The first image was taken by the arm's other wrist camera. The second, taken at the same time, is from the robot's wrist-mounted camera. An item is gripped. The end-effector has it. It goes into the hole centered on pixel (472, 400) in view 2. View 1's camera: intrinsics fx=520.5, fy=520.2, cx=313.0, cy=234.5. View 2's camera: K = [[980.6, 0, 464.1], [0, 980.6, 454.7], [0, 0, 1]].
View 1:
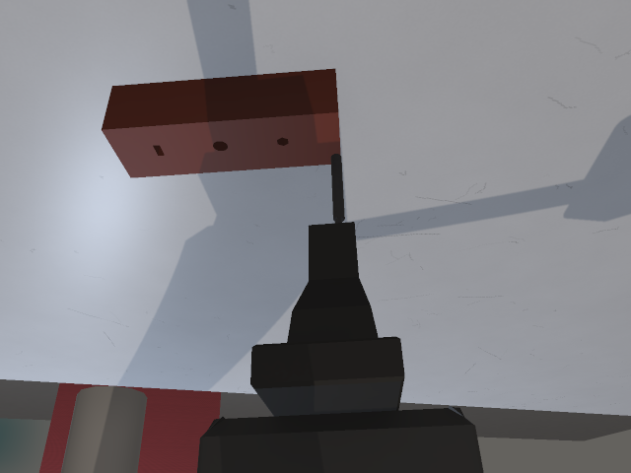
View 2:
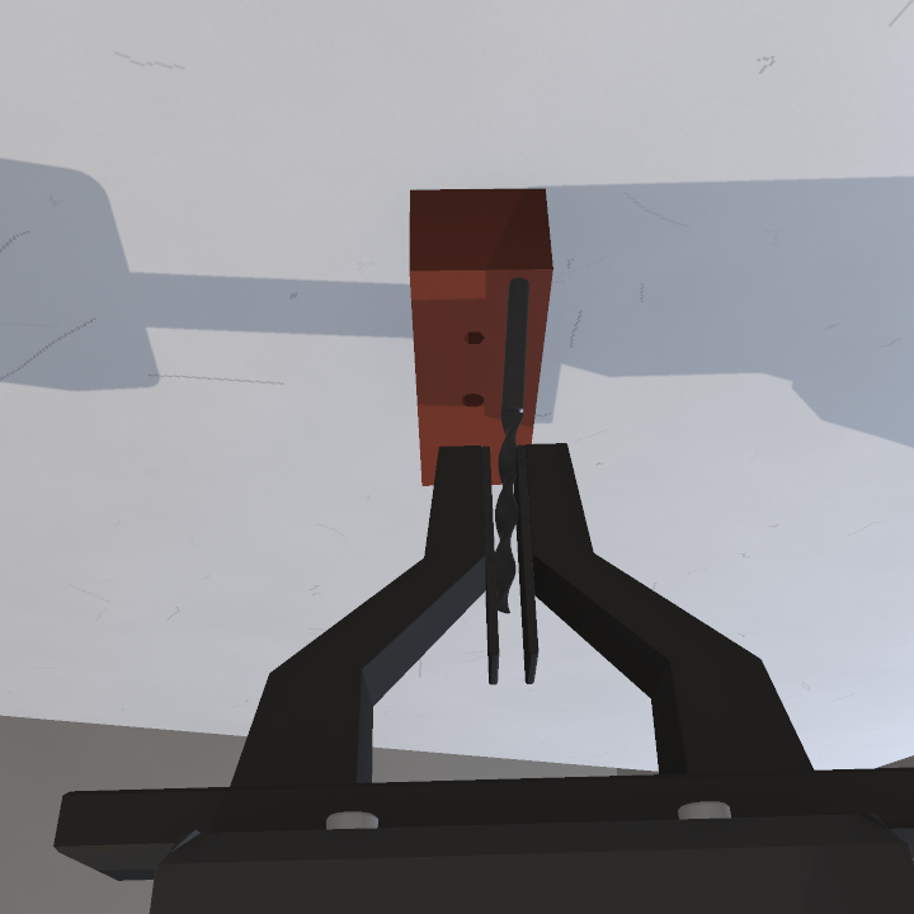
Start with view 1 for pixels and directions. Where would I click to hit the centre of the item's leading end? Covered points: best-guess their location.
(336, 156)

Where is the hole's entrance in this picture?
(220, 146)

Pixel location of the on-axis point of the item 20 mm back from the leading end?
(338, 209)

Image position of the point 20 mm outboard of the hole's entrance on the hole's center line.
(215, 203)

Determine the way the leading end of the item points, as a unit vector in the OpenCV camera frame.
[-0.01, -0.80, 0.60]

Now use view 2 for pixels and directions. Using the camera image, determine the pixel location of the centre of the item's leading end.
(519, 283)

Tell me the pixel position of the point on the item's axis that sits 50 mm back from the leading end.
(502, 591)

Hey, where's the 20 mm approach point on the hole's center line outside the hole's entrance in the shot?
(475, 497)

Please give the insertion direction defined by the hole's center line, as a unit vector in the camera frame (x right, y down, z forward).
[-0.02, -0.85, 0.52]

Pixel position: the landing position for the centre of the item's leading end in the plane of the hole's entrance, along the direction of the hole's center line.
(518, 275)

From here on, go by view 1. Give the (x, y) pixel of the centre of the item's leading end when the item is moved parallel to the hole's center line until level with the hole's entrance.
(335, 152)

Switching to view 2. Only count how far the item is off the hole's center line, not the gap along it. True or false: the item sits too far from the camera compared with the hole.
False

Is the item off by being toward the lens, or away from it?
Toward the lens, 32.4 mm.

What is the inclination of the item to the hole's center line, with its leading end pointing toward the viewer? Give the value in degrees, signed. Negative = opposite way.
0.3

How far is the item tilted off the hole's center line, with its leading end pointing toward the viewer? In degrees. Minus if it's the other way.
0.3

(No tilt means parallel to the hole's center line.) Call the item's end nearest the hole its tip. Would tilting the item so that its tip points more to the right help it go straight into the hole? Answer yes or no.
no

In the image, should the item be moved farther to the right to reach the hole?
No

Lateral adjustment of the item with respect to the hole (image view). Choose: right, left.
Left

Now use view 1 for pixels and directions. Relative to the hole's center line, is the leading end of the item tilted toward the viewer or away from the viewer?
Away

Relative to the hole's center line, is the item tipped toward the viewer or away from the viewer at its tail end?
Toward
